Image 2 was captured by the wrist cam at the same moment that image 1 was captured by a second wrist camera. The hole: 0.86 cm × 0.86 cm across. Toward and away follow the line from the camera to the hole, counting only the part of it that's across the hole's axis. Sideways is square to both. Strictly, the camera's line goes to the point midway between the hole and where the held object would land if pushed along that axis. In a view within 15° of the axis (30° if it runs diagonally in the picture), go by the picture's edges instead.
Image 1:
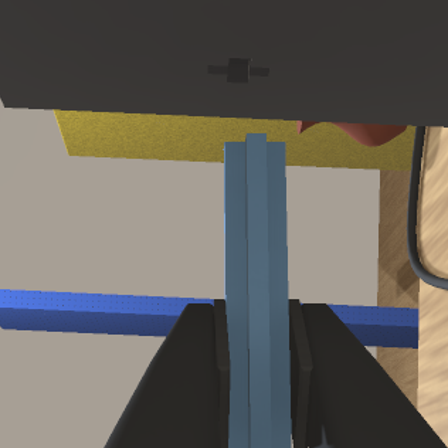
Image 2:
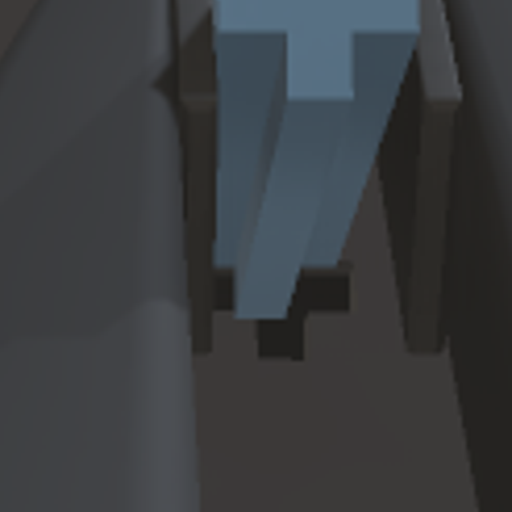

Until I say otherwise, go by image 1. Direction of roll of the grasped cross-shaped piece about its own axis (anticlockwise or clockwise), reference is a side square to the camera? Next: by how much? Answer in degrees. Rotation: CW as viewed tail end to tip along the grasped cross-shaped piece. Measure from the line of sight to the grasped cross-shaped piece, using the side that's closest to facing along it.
clockwise, 4 deg
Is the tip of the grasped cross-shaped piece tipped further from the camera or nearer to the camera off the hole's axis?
further
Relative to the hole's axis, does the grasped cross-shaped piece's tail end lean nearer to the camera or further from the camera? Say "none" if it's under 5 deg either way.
none
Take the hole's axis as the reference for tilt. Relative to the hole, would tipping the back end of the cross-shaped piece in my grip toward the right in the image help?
No
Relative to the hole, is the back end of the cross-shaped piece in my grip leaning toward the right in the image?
Yes
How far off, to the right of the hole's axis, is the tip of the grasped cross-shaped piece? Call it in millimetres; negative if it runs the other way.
2.5
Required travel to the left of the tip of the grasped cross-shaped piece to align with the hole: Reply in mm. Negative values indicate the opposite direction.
2.5
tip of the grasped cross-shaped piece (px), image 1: (254, 145)
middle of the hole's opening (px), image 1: (238, 71)
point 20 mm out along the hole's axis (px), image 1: (232, 211)
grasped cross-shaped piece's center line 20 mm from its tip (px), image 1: (256, 287)
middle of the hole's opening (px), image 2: (281, 286)
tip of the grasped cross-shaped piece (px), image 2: (258, 243)
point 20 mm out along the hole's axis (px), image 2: (325, 176)
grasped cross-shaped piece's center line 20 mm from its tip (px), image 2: (282, 143)
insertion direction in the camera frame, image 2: [-0.05, 0.36, 0.93]
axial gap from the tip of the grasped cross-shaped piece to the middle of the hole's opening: 10.8 mm
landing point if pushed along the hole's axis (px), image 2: (238, 298)
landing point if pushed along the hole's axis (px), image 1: (257, 69)
